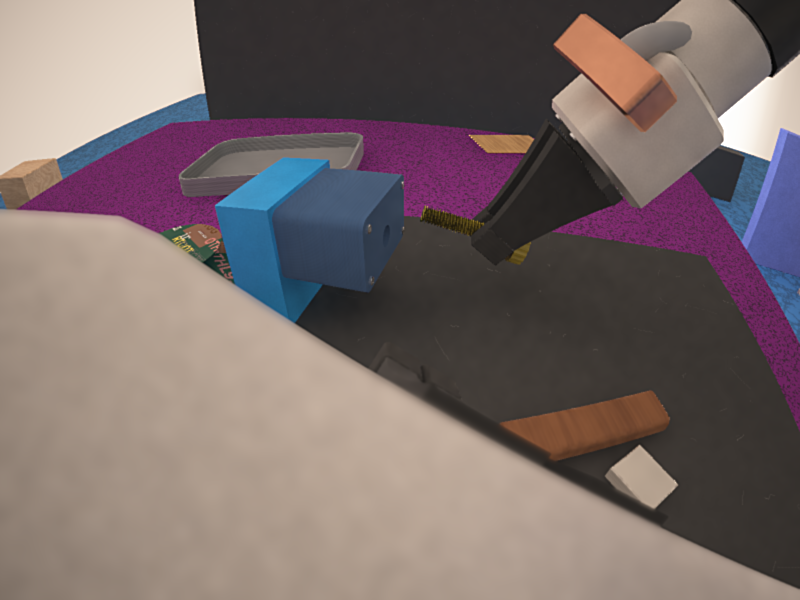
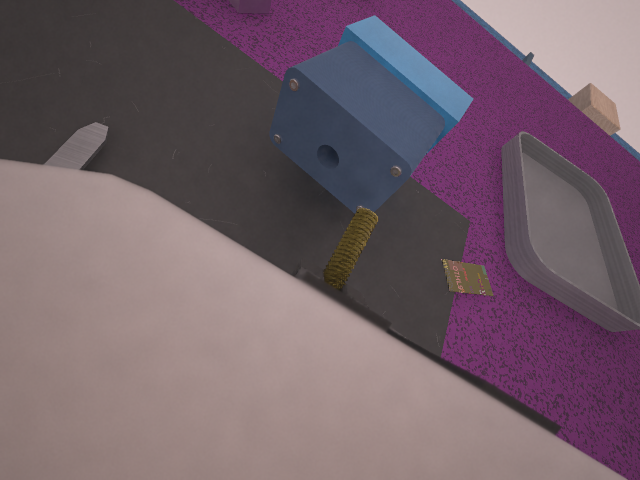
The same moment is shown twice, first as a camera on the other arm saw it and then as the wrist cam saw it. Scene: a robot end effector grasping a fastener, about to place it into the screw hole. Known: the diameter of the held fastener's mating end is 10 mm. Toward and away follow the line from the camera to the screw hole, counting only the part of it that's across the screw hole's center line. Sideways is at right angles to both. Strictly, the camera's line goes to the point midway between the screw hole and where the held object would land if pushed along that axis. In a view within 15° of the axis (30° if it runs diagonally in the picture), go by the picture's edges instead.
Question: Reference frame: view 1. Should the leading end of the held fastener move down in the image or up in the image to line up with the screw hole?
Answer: Down
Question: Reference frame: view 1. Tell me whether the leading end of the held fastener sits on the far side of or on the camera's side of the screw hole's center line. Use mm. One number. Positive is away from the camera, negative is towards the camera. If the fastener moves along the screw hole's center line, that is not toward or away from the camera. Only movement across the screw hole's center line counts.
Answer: +25
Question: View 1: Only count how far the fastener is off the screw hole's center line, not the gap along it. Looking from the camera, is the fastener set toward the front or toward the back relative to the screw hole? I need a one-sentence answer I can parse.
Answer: It is set toward the back.
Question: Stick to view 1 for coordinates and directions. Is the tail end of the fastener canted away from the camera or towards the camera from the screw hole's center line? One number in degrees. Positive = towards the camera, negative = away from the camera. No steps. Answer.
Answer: -15
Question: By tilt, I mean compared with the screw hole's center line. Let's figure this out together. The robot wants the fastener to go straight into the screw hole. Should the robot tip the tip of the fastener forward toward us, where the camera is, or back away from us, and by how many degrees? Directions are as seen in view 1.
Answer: Back away from us, 15 degrees.
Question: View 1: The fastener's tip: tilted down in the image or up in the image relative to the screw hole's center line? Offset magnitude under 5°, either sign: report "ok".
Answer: Up
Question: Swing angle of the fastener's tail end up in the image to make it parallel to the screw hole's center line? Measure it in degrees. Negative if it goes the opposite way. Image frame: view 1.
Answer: +8
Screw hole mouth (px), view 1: [386, 235]
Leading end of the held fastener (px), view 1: [422, 213]
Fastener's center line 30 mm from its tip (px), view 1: [474, 228]
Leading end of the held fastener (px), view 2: [367, 214]
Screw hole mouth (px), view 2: [327, 157]
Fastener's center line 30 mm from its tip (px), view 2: [333, 278]
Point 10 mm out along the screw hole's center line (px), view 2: [315, 168]
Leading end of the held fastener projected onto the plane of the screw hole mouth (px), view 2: [378, 200]
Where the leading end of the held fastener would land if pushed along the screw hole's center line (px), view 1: [402, 210]
